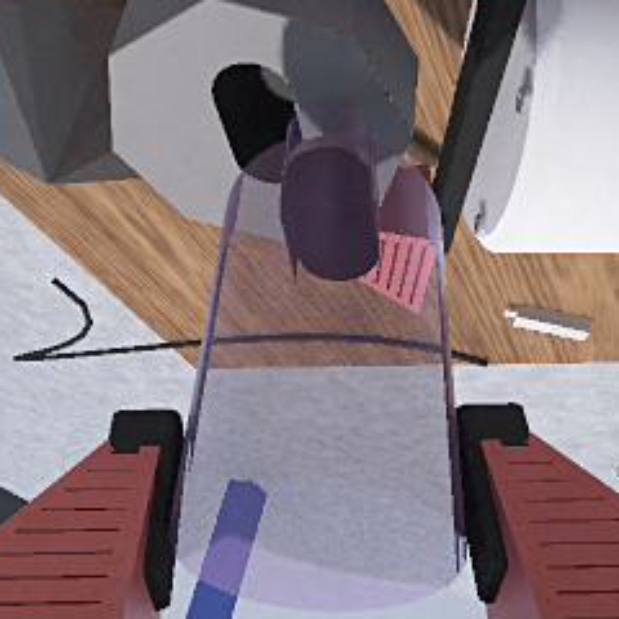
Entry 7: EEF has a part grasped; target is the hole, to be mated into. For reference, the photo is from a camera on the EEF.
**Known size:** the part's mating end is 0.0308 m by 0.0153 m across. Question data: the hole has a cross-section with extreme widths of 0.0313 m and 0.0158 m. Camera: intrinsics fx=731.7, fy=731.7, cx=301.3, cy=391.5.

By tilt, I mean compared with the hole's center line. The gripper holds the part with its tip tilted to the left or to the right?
The tip is tilted to the left.

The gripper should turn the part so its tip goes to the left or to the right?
So the tip goes to the right.

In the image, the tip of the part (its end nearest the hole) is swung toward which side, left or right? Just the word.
left

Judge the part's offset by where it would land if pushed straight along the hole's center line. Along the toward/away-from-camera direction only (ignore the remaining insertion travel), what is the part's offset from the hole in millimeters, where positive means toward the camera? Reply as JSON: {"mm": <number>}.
{"mm": 5}

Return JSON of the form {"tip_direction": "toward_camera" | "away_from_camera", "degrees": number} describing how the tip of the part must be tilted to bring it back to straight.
{"tip_direction": "toward_camera", "degrees": 9.1}

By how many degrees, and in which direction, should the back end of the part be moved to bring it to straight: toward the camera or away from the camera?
9.1°, away from the camera

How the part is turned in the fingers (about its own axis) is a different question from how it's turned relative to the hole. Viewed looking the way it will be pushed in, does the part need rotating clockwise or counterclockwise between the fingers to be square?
clockwise

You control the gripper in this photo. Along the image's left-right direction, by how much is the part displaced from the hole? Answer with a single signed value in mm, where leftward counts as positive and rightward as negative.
-15 mm
